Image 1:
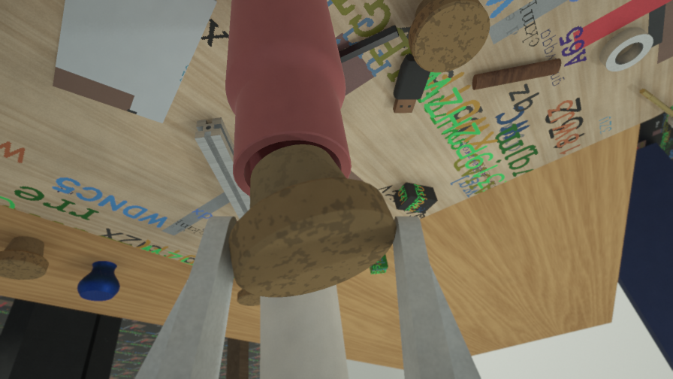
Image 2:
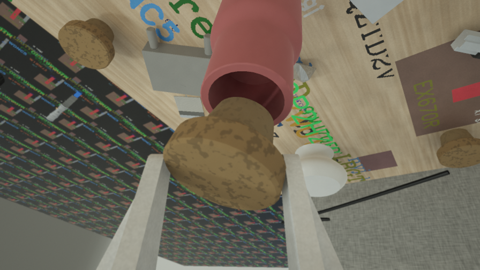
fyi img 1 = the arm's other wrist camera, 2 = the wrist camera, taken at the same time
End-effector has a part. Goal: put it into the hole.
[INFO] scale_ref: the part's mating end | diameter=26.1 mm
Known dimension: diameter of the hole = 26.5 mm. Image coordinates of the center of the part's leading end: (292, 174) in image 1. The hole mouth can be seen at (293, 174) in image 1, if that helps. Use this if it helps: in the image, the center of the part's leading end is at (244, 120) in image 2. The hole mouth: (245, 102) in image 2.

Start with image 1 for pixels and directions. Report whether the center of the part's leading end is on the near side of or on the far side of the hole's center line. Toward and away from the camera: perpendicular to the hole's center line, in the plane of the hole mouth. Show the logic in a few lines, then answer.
Image 1: leading end at (292, 174), hole at (293, 174)
Image 2: leading end at (244, 120), hole at (245, 102)
Let g be the gap along the axis, d the offset away from image 1's camera, and s the offset to the right in image 1
s ≈ -0.3 mm
In image 1 it looks -0.1 mm out along the axis: 0.78 g + 0.63 d = -0.1
In image 2 it looks 6.4 mm out along the axis: 0.71 g - 0.7 d + 0.04 s = 6.4
Solving: g = 4.0 mm, d = -5.1 mm
Answer: near side

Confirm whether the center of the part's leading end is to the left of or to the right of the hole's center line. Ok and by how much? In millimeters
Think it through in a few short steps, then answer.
Leading end at (292, 174), hole at (293, 174)
Gap along the axis ≈ 4.0 mm
Pushed straight in, it lands at (291, 162)
Its miss has a component of 1.0 px left
Scale that way ≈ 3.75 px/mm
Offset = 1.0 / 3.75 = 0.3 mm
Answer: 0.3 mm left

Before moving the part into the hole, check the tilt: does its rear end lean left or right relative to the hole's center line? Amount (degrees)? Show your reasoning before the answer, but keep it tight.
Leading end at (292, 174)
20 mm back along its center line: (314, 241)
If it were straight, that would be at (298, 243)
The difference has a component of 16.2 px right
At about 4.46 px/mm, that's 16.2 / 4.46 = 3.6 mm
Its rear end leans asin(3.6 / 20) = 10° that way, so its leading end points left
Answer: 10° right

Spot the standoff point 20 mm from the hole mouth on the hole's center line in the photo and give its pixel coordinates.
(298, 238)

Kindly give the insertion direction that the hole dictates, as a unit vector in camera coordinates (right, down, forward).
[-0.13, -0.80, 0.58]

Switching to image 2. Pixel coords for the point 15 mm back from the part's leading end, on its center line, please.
(230, 153)

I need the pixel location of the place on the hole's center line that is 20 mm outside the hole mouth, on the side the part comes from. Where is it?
(238, 149)

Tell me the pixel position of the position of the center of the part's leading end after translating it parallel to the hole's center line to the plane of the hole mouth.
(245, 112)
